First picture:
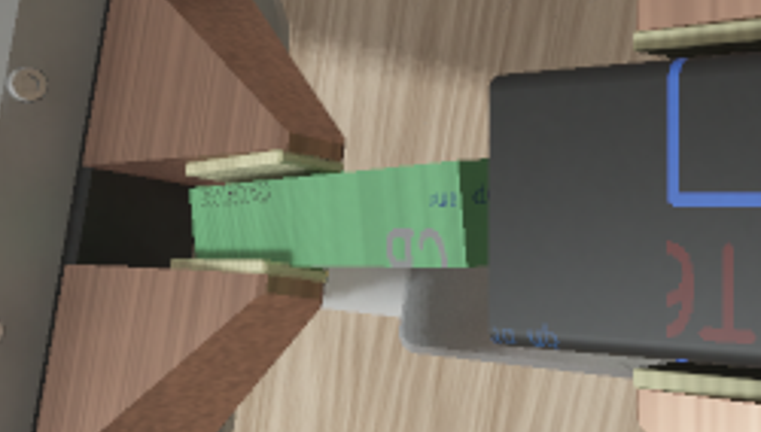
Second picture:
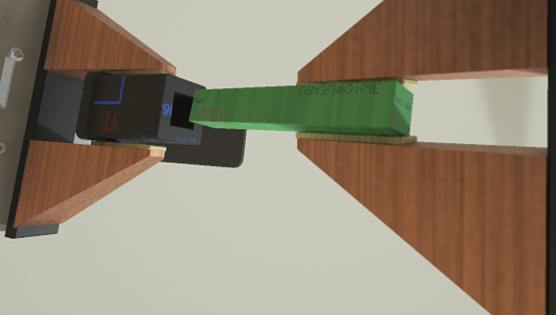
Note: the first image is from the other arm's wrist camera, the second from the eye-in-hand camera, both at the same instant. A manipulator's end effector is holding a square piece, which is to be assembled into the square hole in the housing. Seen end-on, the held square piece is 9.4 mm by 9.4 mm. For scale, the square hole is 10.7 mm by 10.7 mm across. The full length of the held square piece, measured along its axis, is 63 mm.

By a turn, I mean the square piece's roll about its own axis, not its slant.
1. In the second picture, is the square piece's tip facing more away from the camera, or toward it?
away
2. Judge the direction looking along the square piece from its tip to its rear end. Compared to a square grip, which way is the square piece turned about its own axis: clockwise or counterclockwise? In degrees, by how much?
counterclockwise, 14°
